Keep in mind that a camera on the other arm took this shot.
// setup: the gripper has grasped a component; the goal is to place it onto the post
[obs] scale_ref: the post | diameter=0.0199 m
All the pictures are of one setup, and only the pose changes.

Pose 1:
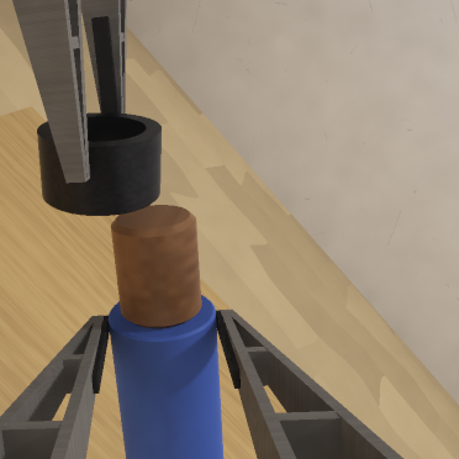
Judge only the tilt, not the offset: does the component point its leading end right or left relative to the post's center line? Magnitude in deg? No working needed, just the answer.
left, 5°

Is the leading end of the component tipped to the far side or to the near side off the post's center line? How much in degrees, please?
far side, 7°
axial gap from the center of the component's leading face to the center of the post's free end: 6 mm

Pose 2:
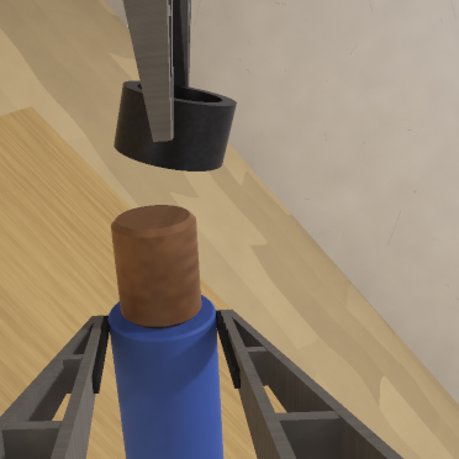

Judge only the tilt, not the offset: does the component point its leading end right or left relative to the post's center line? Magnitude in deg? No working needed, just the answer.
left, 15°

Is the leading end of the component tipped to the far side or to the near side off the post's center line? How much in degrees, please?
far side, 3°
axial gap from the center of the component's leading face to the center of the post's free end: 11 mm

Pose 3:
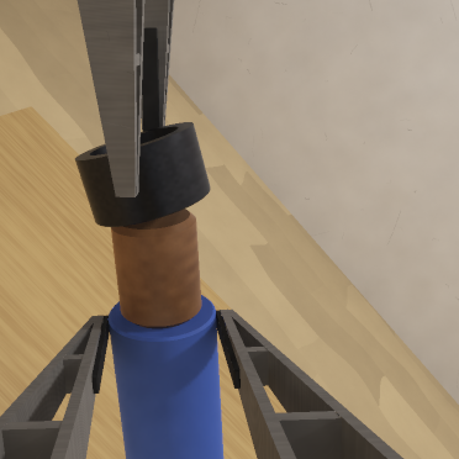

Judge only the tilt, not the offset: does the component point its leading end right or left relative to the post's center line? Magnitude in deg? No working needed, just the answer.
right, 11°

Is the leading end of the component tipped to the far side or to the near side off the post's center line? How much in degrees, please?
near side, 4°
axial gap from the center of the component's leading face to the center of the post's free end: 3 mm

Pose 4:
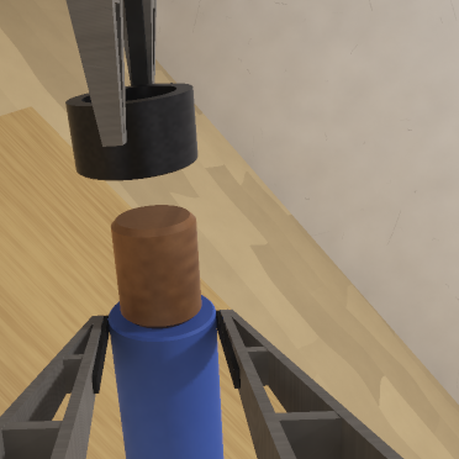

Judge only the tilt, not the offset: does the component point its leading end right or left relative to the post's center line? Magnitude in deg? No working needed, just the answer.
right, 1°

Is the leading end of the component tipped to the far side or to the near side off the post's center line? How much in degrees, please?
far side, 2°
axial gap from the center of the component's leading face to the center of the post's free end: 13 mm

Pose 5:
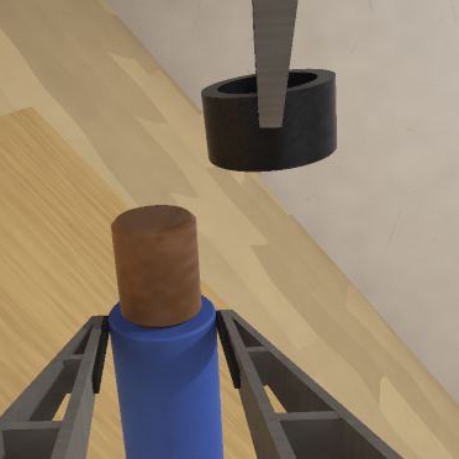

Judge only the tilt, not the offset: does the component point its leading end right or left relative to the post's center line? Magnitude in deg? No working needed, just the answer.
right, 3°

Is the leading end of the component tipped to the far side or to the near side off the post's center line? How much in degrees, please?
far side, 4°
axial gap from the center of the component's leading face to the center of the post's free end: 12 mm

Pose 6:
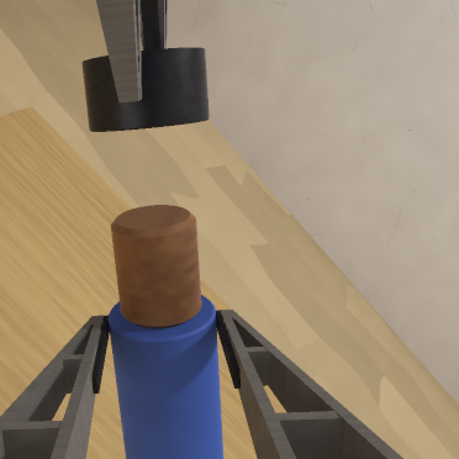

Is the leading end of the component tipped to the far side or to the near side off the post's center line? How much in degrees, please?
near side, 7°
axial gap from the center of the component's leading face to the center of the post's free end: 20 mm

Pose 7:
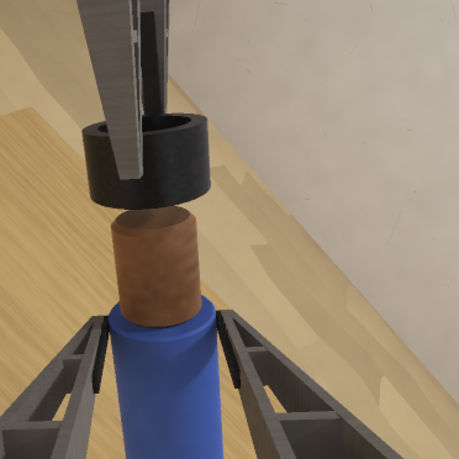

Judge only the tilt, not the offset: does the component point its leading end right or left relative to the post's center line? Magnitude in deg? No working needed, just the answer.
0°

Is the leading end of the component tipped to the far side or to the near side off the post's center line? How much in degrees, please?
0°
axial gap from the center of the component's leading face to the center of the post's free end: 6 mm

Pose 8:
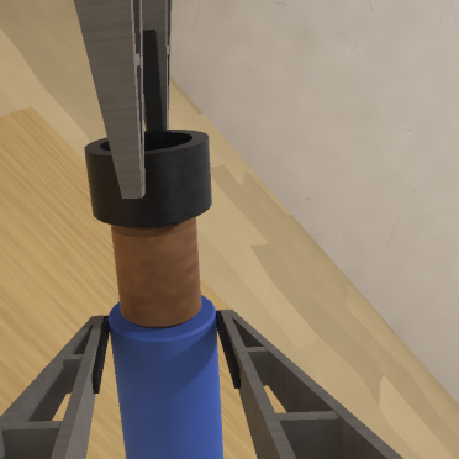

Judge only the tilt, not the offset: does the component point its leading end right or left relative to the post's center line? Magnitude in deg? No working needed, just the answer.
0°

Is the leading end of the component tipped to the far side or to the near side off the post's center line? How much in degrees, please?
0°
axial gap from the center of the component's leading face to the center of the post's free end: 2 mm
